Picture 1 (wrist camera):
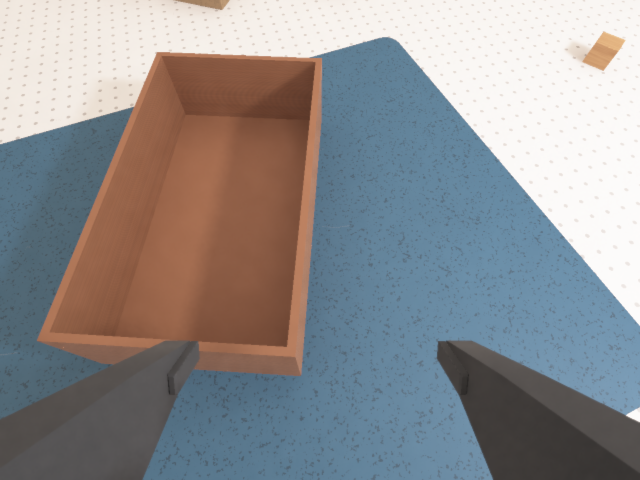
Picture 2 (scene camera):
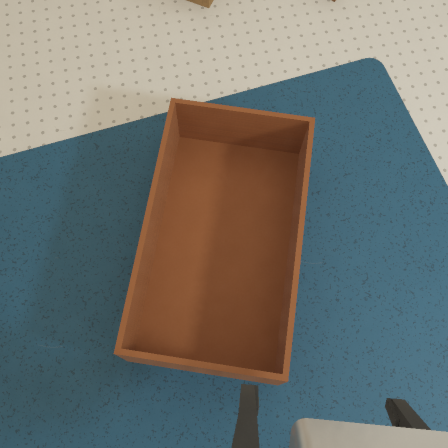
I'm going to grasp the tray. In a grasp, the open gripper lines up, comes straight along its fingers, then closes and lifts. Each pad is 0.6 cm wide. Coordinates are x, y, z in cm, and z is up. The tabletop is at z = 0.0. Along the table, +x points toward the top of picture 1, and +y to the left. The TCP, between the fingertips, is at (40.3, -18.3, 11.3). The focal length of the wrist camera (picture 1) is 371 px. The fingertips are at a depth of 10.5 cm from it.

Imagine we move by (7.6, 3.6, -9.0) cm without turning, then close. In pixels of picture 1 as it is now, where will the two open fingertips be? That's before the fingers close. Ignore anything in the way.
(202, 250) and (315, 250)

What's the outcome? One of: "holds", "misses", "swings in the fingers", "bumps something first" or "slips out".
holds
